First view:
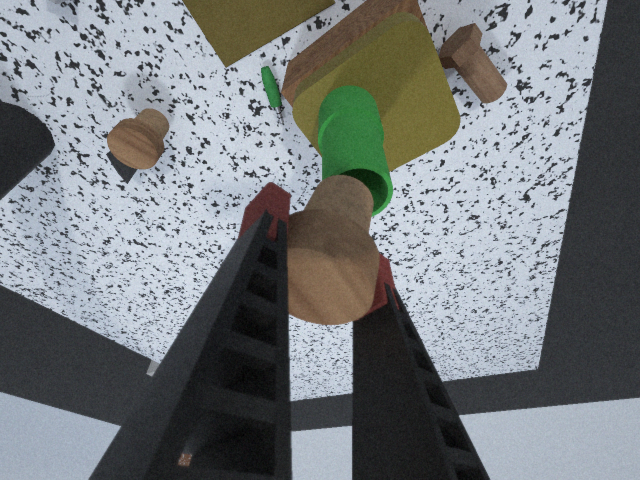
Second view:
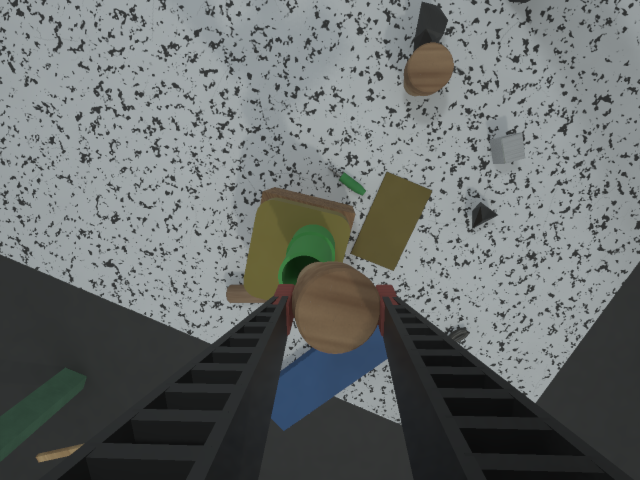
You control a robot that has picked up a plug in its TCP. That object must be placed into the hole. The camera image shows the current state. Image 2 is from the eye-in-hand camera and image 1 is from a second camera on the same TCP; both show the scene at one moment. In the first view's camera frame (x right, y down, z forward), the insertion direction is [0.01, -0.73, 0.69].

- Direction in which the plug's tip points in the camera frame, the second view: [-0.19, -0.11, 0.98]

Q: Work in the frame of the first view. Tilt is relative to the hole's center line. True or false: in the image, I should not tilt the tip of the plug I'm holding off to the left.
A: False

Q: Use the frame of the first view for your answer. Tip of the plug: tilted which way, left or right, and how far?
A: 14° to the right
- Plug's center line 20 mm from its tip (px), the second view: (327, 295)

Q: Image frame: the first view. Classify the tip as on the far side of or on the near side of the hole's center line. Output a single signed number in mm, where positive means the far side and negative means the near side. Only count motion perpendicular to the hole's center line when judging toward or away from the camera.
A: -5.7

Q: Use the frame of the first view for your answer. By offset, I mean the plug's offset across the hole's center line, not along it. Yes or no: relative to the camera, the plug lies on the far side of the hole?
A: No
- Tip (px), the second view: (318, 283)
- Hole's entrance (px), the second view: (304, 277)

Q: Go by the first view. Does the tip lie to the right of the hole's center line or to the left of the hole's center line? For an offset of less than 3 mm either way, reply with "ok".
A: Left
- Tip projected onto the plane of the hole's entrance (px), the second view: (319, 276)
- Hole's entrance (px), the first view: (357, 194)
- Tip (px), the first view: (343, 201)

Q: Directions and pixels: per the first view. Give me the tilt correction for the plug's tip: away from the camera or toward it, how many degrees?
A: Toward the camera, 6°
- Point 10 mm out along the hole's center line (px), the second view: (302, 284)
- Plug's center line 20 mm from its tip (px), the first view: (330, 238)
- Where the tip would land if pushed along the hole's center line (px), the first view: (341, 184)
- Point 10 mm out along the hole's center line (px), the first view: (359, 211)
